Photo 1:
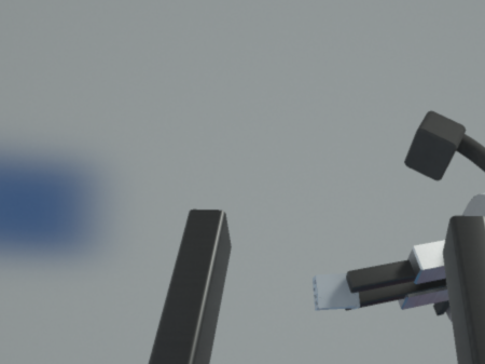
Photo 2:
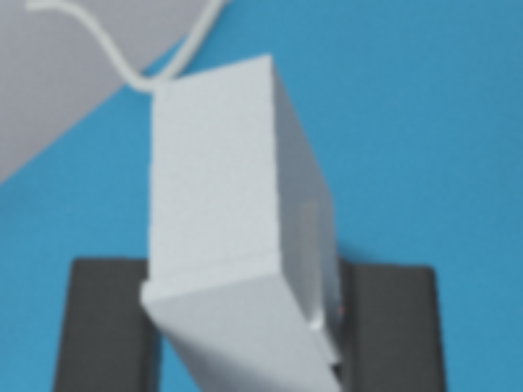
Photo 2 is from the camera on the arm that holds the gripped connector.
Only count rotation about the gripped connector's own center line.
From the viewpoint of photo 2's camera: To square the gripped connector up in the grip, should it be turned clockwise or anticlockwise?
Clockwise

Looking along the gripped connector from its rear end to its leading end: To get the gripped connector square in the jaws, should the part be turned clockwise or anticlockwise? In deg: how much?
19.2° clockwise
